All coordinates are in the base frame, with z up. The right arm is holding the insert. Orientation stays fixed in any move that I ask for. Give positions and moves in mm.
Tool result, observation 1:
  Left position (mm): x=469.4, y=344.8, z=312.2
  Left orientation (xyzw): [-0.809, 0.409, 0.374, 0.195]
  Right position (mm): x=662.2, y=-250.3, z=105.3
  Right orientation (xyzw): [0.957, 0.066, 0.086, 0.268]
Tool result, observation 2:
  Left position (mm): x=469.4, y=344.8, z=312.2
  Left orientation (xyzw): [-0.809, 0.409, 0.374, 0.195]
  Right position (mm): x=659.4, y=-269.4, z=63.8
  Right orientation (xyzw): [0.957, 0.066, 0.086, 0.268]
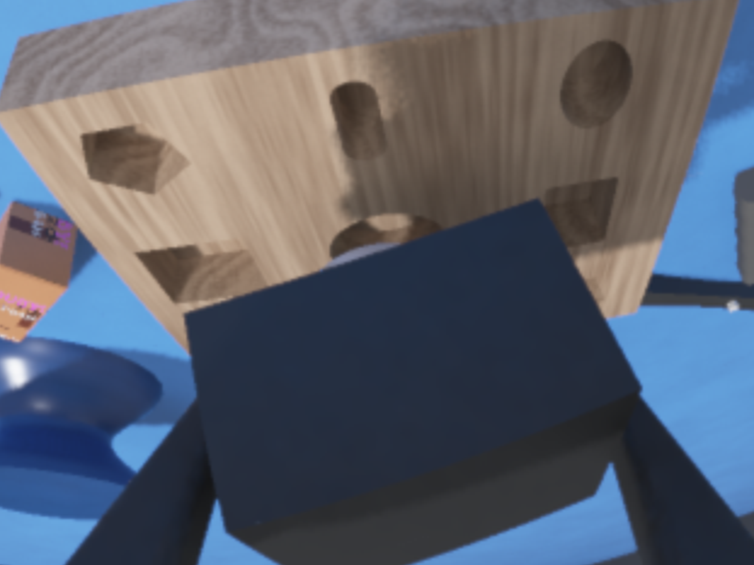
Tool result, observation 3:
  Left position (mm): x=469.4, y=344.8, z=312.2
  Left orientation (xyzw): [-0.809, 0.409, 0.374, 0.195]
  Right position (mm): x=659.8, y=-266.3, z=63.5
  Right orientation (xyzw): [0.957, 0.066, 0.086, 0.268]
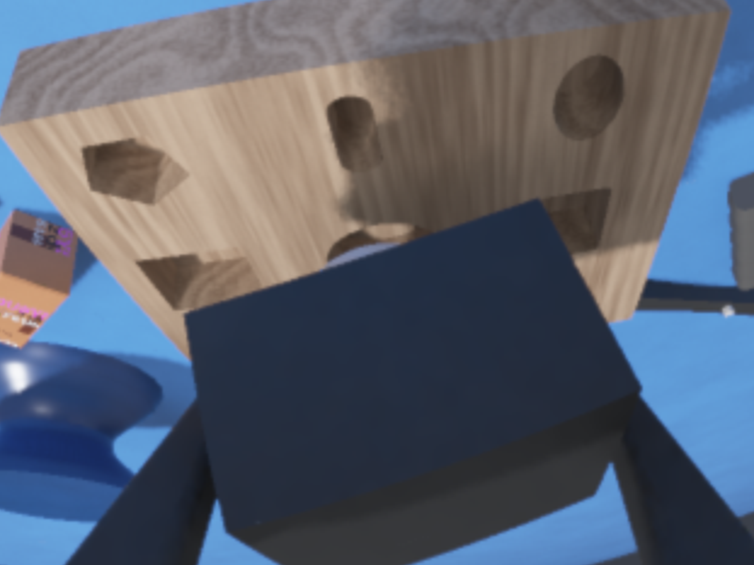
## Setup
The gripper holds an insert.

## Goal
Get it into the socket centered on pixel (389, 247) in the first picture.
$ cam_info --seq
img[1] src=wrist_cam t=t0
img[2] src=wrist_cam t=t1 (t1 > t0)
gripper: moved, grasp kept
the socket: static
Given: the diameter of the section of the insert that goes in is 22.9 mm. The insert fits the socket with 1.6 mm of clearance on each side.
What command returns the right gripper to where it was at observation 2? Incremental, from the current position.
x=-0.4, y=-3.1, z=0.3
